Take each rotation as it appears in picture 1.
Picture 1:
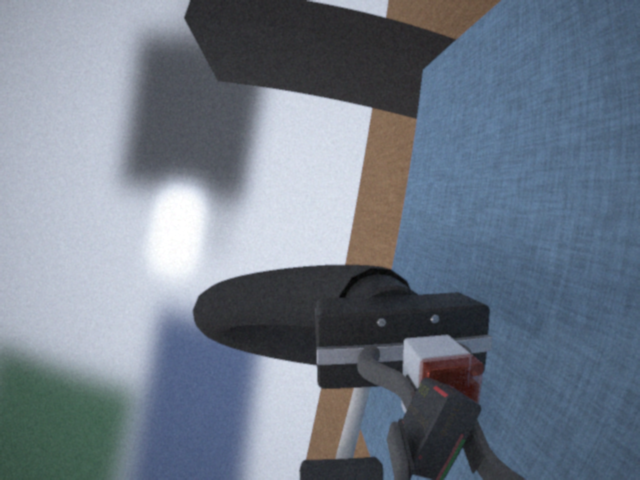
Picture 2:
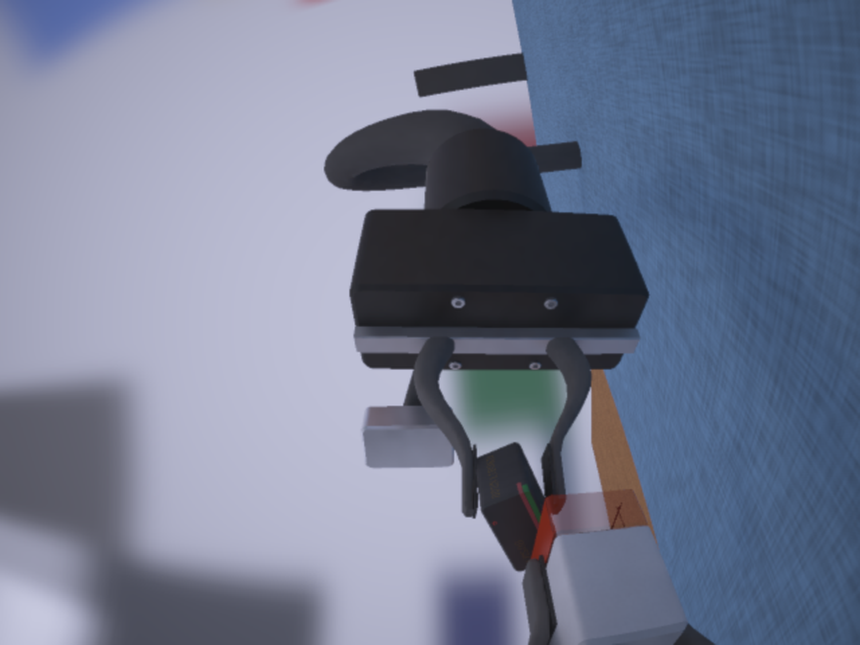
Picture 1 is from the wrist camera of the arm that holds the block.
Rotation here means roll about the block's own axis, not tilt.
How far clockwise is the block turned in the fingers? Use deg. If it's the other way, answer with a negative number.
+26
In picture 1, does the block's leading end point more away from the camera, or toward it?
away
